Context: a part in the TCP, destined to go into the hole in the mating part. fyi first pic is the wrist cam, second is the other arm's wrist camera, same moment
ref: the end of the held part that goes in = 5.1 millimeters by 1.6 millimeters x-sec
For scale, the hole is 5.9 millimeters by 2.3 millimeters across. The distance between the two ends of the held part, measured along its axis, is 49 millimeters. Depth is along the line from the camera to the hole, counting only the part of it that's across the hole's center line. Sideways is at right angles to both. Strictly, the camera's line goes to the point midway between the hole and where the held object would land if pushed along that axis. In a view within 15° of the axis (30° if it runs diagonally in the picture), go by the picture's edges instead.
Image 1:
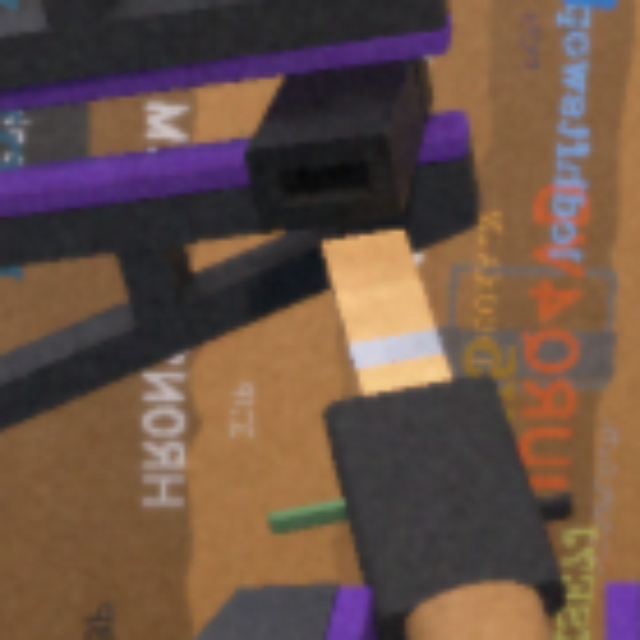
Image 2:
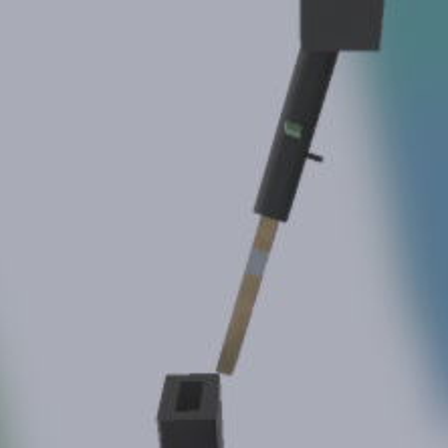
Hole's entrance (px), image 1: (323,184)
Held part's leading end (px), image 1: (363,245)
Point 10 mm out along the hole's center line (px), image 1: (299,247)
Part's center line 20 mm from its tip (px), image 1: (430,470)
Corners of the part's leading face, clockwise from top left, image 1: (321,241), (403,228), (405,248), (324,262)
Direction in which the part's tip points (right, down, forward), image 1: [-0.27, -0.74, 0.62]
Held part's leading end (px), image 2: (225,368)
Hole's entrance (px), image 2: (189,395)
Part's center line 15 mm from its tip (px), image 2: (271,213)
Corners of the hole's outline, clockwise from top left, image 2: (180,381), (203,381), (199,410), (174,411)
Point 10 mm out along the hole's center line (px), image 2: (181,297)
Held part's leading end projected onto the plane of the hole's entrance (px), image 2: (226,384)
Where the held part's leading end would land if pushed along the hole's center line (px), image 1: (367,234)

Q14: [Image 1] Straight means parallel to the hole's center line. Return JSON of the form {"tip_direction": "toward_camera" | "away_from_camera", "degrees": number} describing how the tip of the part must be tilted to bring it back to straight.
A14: {"tip_direction": "away_from_camera", "degrees": 9}

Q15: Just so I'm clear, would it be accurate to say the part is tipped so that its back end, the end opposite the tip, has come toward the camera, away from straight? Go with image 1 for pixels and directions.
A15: No

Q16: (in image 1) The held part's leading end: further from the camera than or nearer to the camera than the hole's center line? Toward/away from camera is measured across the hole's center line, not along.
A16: Further

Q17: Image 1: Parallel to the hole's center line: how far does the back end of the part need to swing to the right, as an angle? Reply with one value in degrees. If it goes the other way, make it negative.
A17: -21

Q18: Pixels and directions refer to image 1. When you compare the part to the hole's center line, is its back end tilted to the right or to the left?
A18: Right

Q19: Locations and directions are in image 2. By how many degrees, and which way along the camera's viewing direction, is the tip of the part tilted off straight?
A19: 13° toward the camera

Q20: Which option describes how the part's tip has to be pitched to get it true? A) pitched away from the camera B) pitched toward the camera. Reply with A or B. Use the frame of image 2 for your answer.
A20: A
